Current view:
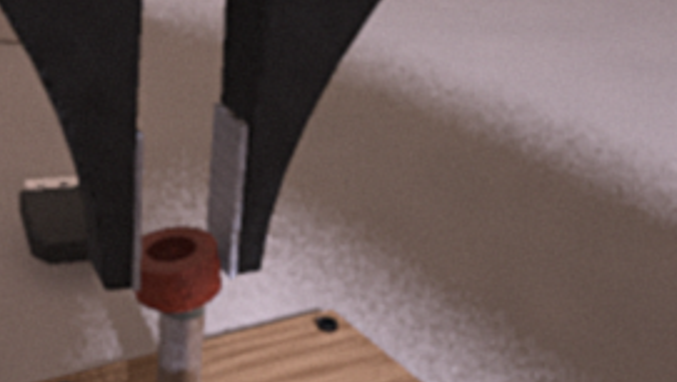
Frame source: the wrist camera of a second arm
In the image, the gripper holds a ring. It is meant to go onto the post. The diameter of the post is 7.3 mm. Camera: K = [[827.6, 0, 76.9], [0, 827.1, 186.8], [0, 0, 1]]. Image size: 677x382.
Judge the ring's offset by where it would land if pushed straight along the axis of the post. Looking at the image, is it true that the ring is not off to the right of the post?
Yes
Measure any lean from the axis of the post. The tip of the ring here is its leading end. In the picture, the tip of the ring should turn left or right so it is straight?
left
